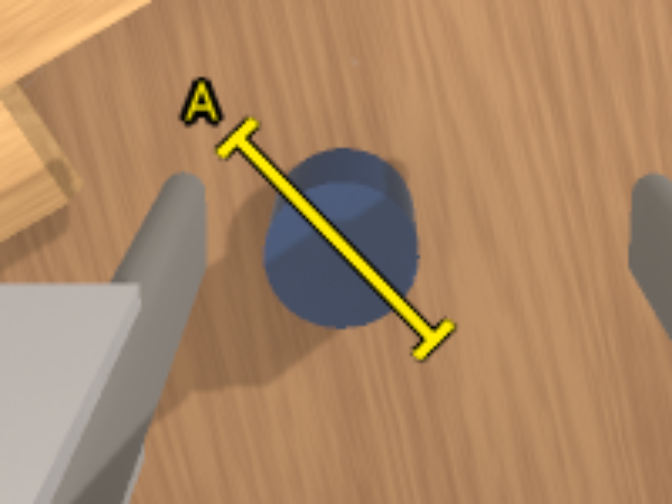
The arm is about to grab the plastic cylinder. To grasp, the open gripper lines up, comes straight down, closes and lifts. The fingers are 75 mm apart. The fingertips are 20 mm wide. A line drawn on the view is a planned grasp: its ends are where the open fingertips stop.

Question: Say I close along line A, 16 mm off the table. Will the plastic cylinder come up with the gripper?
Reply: Yes.
